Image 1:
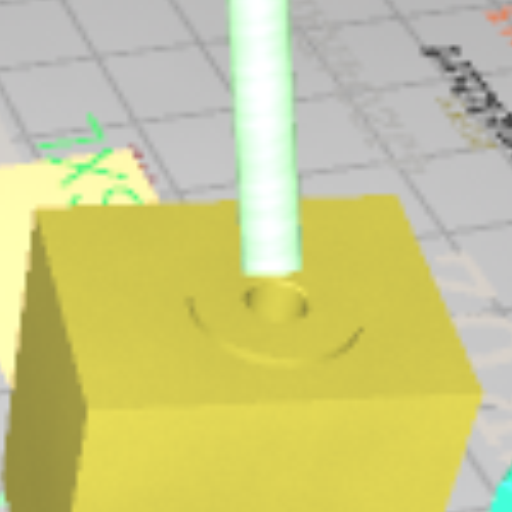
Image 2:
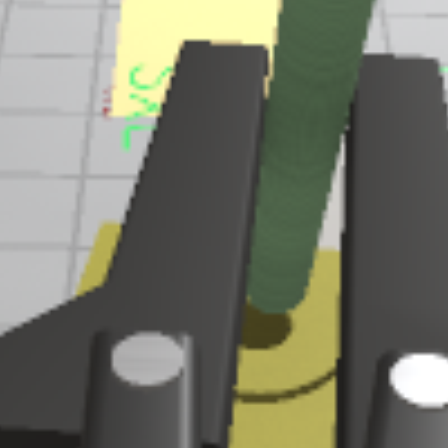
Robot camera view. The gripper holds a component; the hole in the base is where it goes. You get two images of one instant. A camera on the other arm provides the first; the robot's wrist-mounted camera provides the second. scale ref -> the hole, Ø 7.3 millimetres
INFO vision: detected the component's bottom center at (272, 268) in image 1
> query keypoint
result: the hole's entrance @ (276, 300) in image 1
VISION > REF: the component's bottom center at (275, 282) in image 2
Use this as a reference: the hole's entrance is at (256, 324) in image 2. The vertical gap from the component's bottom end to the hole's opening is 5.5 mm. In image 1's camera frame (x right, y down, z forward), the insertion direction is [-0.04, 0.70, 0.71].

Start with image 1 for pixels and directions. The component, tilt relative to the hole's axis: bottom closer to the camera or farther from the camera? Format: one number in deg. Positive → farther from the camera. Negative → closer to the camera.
-27

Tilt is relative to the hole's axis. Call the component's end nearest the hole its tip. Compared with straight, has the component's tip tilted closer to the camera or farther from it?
Closer to the camera.

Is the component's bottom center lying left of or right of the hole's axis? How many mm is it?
Left, 1.3 mm

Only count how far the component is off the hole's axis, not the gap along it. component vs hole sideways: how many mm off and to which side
1.3 mm, left

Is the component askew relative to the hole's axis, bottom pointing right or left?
Right

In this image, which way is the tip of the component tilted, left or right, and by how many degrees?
Right, 15 degrees
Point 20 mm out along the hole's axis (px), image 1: (307, 164)
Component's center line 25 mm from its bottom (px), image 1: (260, 51)
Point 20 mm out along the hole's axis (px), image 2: (265, 175)
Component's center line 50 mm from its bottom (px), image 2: (313, 78)
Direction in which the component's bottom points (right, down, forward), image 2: [-0.08, 0.53, 0.85]
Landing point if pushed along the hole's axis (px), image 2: (273, 322)
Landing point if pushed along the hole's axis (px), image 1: (264, 304)

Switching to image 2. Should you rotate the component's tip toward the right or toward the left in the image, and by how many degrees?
Toward the right, 2°

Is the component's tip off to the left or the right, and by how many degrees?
The left, 2°
